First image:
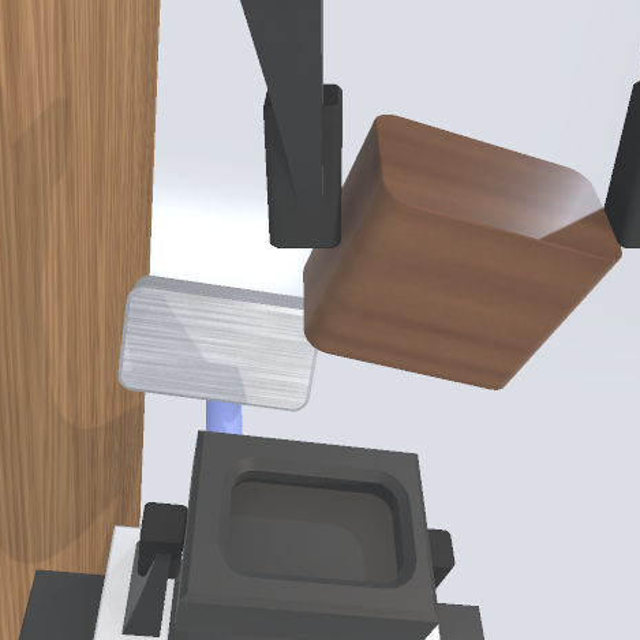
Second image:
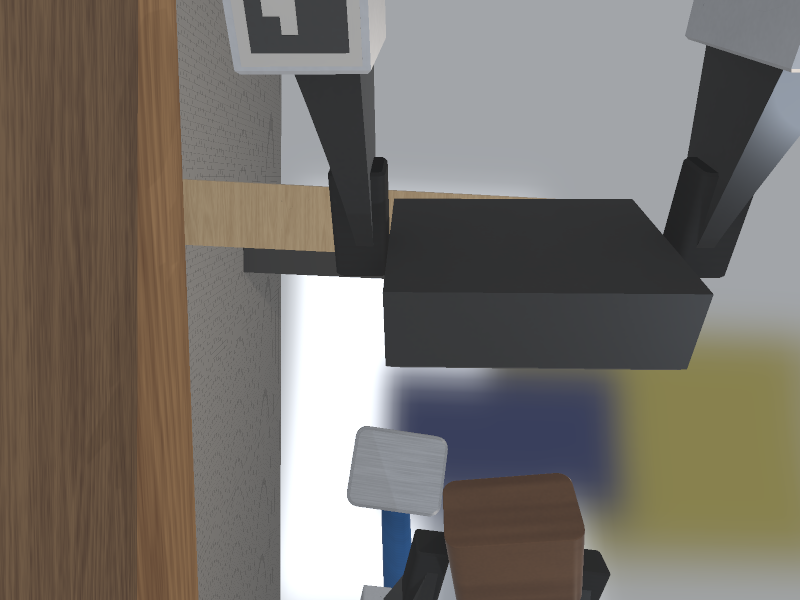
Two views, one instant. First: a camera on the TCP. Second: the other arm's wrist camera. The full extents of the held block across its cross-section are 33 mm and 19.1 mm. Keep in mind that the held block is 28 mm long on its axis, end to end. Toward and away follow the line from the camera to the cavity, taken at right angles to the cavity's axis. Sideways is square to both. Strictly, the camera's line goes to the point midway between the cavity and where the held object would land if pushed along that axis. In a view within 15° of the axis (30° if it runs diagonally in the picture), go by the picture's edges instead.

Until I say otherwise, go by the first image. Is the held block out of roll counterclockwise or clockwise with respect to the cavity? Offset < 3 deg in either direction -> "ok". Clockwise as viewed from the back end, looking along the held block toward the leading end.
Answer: ok
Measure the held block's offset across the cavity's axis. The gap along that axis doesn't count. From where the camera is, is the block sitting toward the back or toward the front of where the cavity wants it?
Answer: back
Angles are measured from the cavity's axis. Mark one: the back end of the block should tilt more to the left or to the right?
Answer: left
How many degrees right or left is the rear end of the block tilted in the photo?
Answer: 7.5° right.
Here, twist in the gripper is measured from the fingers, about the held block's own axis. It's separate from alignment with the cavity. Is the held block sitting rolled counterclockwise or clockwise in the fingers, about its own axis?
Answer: counterclockwise
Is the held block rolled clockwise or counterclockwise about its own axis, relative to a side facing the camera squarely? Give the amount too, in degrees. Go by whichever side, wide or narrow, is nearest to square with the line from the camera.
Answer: 29.5 deg counterclockwise
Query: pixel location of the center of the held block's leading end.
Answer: (404, 323)
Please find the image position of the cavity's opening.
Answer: (318, 519)
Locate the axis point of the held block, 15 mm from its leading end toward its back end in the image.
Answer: (449, 256)
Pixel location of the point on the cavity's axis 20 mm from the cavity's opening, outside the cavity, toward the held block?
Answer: (340, 469)
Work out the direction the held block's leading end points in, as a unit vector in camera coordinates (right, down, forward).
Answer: [-0.31, 0.66, 0.69]
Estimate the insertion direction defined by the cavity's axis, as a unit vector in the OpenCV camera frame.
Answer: [-0.17, 0.68, 0.71]
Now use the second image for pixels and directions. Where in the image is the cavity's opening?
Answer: (523, 310)
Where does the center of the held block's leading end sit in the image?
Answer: (509, 508)
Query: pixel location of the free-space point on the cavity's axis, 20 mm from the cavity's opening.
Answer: (513, 386)
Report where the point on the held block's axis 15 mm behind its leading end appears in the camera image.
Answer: (512, 543)
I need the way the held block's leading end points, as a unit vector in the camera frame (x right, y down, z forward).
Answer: [-0.15, -0.83, -0.54]
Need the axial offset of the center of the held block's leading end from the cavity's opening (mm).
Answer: 55.6
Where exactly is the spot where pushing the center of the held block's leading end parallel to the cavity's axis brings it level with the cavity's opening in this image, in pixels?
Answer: (537, 324)
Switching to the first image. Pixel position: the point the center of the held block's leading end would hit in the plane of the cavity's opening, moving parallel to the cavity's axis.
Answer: (327, 499)
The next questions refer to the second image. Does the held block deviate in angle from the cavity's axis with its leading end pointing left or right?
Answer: left
